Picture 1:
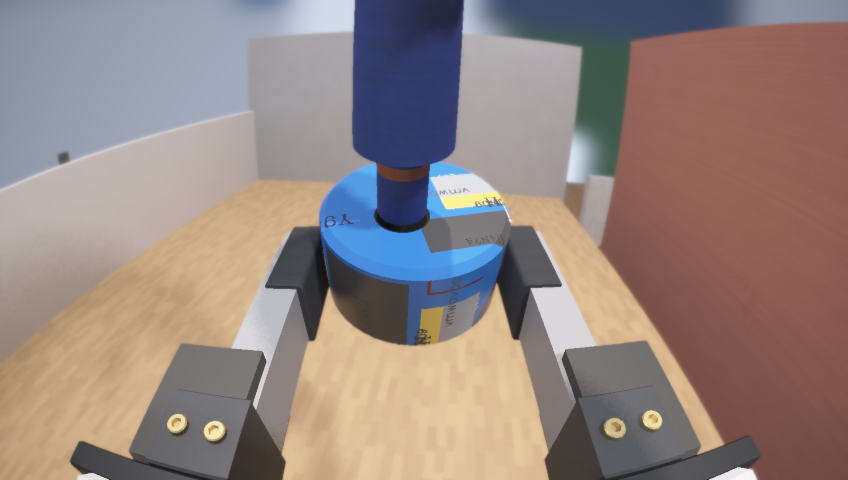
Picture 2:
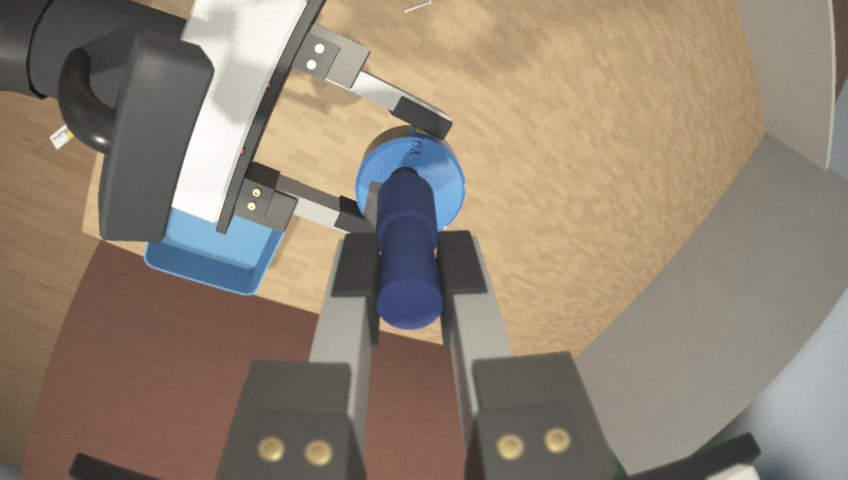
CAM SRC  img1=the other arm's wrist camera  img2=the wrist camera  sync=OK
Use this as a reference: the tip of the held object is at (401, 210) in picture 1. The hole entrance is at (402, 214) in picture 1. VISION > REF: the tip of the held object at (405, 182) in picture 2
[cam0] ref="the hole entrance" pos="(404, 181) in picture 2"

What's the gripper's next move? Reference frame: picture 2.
It's lined up and straight, so guide it straight in.
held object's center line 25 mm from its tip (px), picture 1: (404, 126)
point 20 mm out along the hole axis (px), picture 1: (403, 149)
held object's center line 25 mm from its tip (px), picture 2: (405, 203)
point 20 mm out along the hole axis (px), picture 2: (405, 197)
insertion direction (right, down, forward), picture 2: [-0.05, -0.48, 0.88]
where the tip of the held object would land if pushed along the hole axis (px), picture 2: (405, 181)
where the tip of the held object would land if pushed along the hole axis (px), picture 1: (401, 214)
